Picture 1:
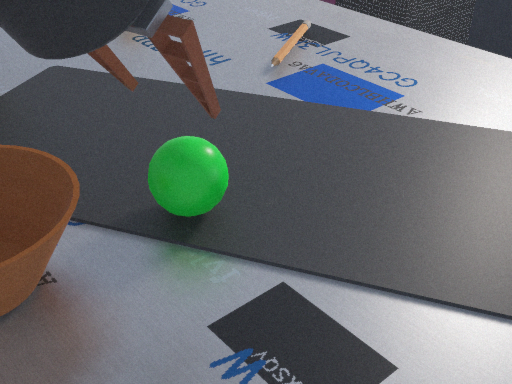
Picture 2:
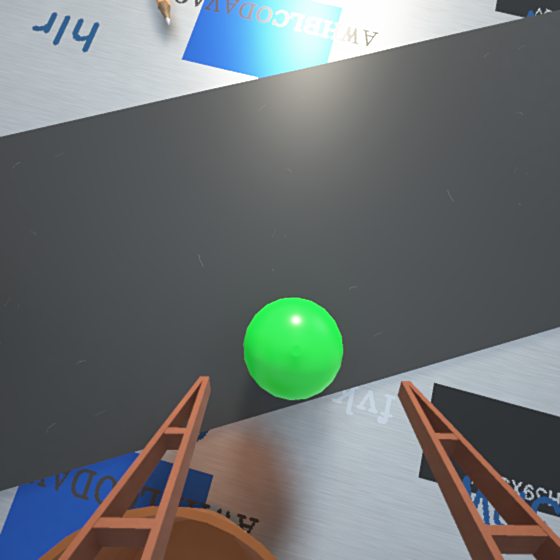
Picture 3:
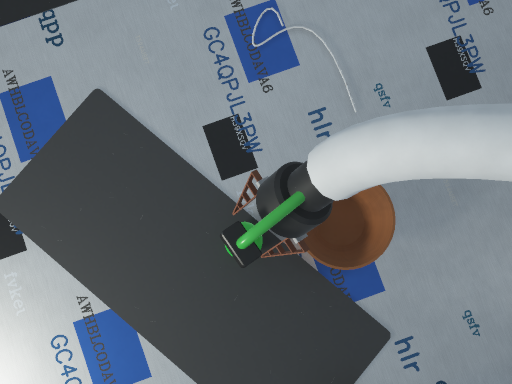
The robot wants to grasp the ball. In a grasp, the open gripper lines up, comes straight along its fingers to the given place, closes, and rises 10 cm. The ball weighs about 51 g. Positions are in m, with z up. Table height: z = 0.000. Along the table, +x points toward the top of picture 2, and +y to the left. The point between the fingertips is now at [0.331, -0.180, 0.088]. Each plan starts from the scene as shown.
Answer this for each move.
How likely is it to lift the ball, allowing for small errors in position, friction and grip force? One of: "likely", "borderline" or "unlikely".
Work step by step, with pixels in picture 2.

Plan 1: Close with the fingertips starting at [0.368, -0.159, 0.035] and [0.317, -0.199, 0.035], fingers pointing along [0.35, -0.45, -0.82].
Open fingertips: [255, 294] and [331, 393]
Their height above the table: 0.035 m
Way in: clear.
The fingers overlap it by 0.021 m from their tips.
Width at the pads: 0.051 m
Once gripped, the pads press on it about 10° from head-on.
Weight: about 51 g
Center of mass: [292, 346]
The pads can hold that.
Answer: likely

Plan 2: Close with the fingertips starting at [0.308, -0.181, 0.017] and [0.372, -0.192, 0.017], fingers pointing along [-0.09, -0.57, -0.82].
Open fingertips: [296, 404] and [312, 293]
Their height above the table: 0.017 m
Way in: clear.
The fingers overlap it by 0.040 m from their tips.
Width at the pads: 0.054 m
Once gripped, the pads press on it head-on.
Weight: about 51 g
Center of mass: [292, 346]
The pads can hold that.
Answer: likely
